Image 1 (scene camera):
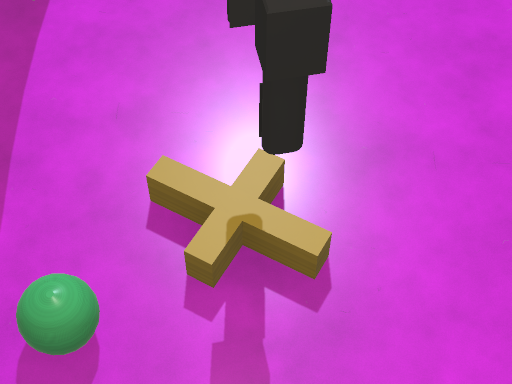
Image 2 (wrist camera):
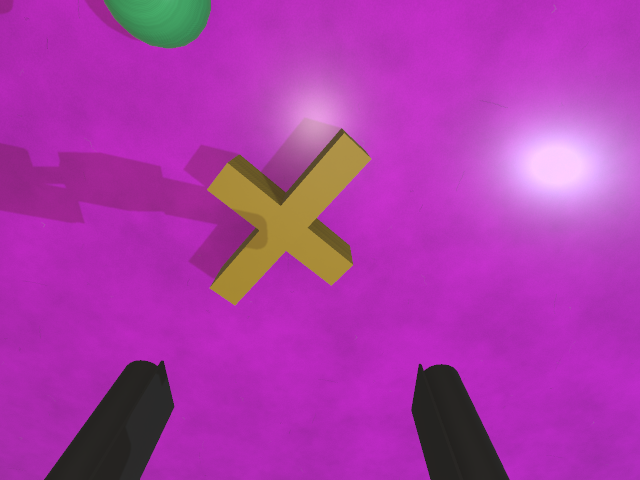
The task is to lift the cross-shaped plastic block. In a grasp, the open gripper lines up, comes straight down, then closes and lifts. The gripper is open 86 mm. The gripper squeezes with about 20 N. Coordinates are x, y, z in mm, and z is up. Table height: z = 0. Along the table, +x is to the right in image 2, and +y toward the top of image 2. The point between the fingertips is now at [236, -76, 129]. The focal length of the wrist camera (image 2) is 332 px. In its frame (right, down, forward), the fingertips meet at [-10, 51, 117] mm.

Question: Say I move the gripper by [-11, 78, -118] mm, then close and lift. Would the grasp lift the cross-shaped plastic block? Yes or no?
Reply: No

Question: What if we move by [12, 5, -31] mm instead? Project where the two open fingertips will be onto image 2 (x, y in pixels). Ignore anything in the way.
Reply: [226, 316] and [426, 319]

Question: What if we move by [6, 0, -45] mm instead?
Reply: [222, 309] and [403, 311]

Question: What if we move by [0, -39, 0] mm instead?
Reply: [187, 456] and [403, 459]

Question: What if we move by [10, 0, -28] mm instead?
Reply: [220, 332] and [422, 335]
